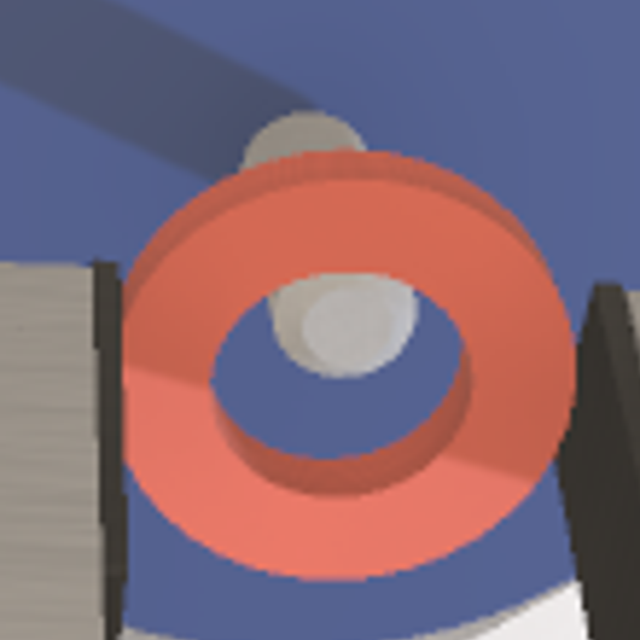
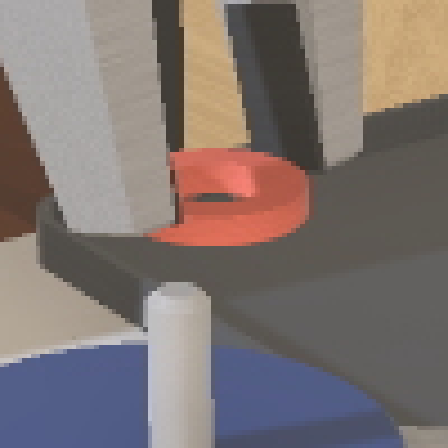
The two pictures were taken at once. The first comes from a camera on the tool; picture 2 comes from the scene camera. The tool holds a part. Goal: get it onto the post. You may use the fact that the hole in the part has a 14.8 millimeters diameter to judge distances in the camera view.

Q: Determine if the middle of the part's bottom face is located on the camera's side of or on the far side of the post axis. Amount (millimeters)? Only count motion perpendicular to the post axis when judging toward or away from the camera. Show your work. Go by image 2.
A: Image 2: leading end at [214, 212], post at [178, 289]
Image 1: leading end at [332, 350], post at [347, 327]
Let g be the gap along the axis, d the offset away from image 2's camera, and s the offset to the right in image 2
s ≈ 5.3 mm
In image 2 it looks 10.7 mm out along the axis: 0.92 g + 0.4 d = 10.7
In image 1 it looks -1.2 mm across the axis (right is positive): -0.89 d - 0.45 s = -1.2
Solving: g = 12.2 mm, d = -1.3 mm
Answer: camera's side, 1.3 mm
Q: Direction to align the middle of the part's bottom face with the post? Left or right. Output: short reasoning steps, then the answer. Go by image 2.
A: Leading end at [214, 212], post at [178, 289]
Gap along the axis ≈ 12.3 mm
Pushed straight on, it lands at [215, 293]
Its miss has a component of 37.6 px right
Scale that way ≈ 7.13 px/mm
Offset = 37.6 / 7.13 = 5.3 mm
Answer: left
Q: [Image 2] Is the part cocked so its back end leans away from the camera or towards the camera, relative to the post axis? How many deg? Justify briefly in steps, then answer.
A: If it were straight, the part would be seen about 67° from end-on
It's seen about 68° from end-on
Its back end leans 68 - 67 = 1° away from the camera, so its leading end points towards the camera
Answer: away, 1°
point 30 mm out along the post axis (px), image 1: [416, 581]
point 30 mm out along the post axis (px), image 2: [174, 89]
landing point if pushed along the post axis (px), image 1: [309, 260]
